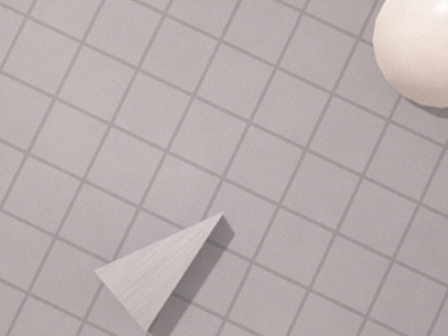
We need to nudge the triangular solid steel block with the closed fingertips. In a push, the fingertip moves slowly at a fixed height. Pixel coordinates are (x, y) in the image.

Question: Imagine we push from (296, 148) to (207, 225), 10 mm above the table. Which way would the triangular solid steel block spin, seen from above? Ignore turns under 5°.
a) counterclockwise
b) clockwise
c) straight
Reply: c
